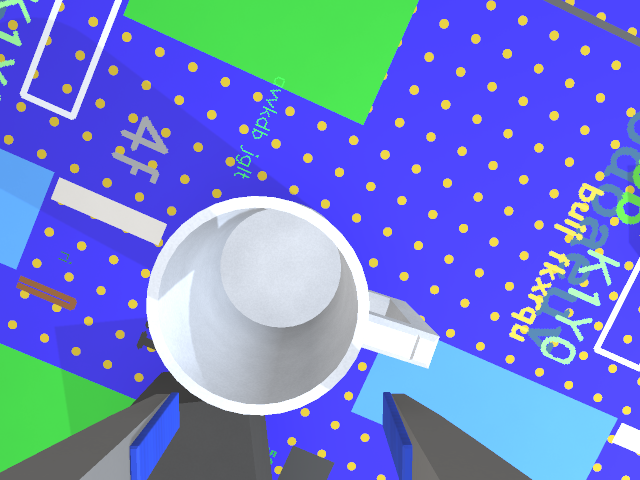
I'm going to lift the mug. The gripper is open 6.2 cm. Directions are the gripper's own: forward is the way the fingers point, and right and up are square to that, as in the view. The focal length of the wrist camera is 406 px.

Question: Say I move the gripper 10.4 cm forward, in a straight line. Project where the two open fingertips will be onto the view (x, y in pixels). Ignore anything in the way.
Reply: (241, 317) and (351, 317)

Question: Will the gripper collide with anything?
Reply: Yes.

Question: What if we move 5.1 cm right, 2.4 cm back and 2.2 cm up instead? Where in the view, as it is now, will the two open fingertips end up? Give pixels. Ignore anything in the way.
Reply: (354, 370) and (606, 369)
